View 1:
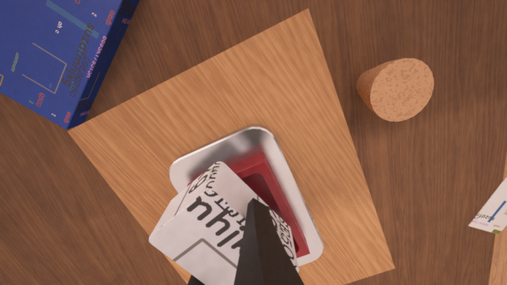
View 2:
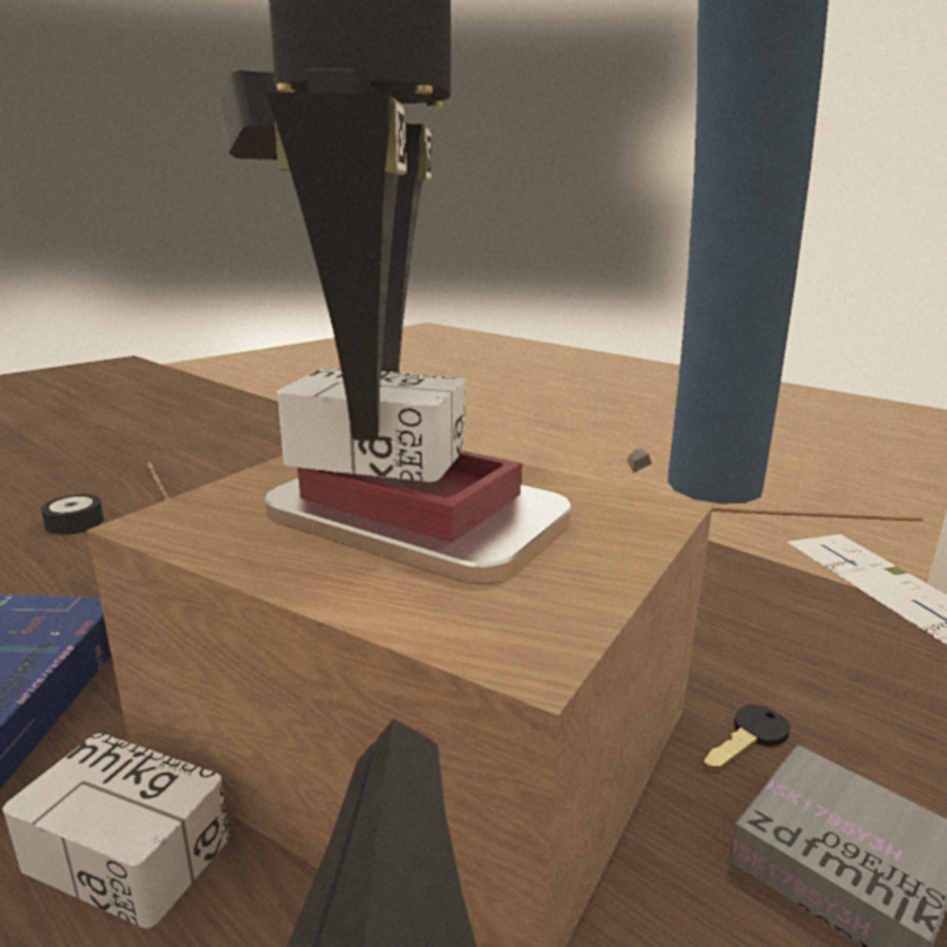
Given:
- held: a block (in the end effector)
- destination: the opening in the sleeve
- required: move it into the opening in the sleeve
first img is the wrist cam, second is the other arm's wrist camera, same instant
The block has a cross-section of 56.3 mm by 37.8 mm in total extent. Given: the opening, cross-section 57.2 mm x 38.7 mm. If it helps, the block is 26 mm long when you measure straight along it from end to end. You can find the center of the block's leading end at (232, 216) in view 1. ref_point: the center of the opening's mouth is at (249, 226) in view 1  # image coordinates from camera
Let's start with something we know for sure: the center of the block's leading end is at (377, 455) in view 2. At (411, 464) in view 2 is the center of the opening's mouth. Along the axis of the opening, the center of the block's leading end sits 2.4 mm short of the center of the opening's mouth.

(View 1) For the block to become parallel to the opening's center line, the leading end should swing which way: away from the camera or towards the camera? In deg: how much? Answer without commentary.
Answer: 0°
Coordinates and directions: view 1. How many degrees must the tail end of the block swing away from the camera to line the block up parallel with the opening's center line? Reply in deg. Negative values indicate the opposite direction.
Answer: 0
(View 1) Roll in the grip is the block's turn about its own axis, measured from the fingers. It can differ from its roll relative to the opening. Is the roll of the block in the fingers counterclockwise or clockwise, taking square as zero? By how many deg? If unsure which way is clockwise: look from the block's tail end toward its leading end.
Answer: Clockwise, 12°
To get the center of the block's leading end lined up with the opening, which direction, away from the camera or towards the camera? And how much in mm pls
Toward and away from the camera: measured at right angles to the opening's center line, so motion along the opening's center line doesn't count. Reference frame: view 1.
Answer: Away, 7.6 mm
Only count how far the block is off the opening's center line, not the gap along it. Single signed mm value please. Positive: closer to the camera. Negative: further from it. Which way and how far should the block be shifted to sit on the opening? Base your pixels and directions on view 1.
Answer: -7.6
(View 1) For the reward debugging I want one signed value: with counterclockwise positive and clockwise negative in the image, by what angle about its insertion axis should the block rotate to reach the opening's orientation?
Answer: -17°
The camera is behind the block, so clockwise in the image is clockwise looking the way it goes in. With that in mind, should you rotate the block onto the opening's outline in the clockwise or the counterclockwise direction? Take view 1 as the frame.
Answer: Rotate it in the clockwise direction.
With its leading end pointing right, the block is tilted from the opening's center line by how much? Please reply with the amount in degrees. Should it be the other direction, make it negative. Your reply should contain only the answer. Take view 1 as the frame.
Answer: 0
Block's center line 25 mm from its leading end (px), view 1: (226, 254)
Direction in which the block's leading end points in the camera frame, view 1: [0.00, -0.36, 0.93]
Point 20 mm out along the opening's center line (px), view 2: (410, 410)
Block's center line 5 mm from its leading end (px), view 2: (376, 442)
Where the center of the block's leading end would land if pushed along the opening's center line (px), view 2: (377, 461)
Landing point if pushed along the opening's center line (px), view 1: (232, 213)
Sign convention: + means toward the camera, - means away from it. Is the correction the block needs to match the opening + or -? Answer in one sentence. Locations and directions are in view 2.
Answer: The correction is +.
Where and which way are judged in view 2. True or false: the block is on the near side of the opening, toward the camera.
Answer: False
